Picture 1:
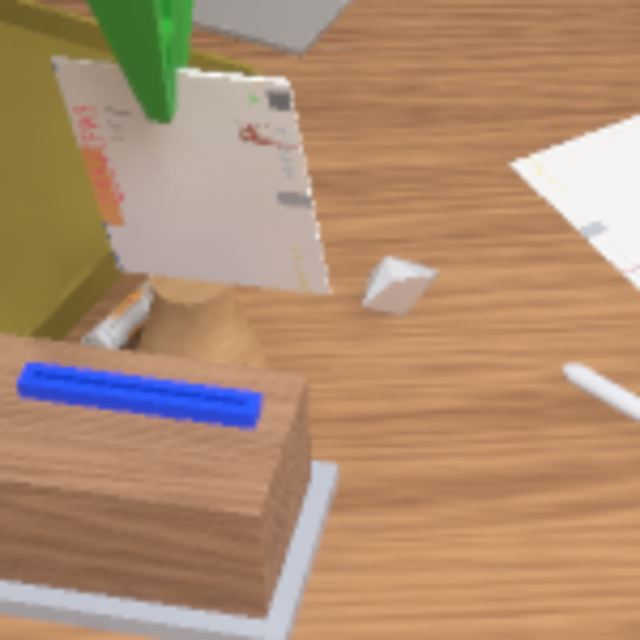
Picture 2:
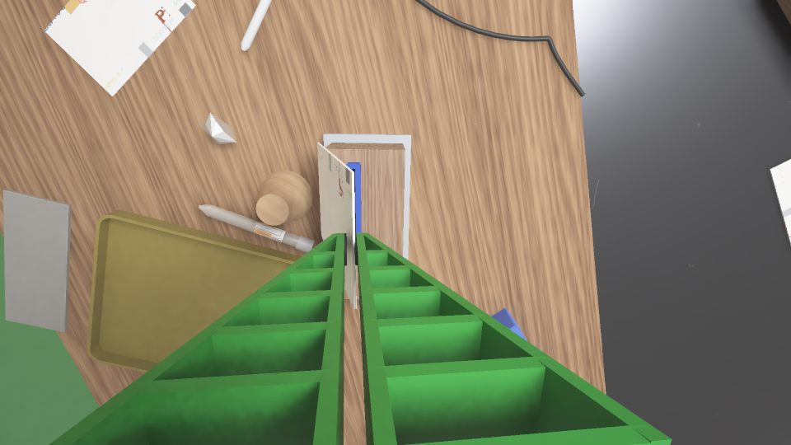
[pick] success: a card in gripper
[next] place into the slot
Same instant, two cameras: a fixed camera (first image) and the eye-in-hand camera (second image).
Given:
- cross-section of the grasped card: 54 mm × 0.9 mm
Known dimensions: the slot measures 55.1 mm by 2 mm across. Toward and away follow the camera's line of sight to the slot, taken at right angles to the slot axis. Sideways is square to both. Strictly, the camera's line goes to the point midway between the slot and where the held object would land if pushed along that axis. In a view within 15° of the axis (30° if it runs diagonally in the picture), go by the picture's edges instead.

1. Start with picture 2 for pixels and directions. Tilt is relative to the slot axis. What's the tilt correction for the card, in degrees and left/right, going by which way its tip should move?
16.0° right

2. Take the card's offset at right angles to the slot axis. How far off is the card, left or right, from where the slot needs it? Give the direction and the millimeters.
23 mm left

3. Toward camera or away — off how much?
10 mm toward the camera.

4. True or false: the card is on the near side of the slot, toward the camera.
True
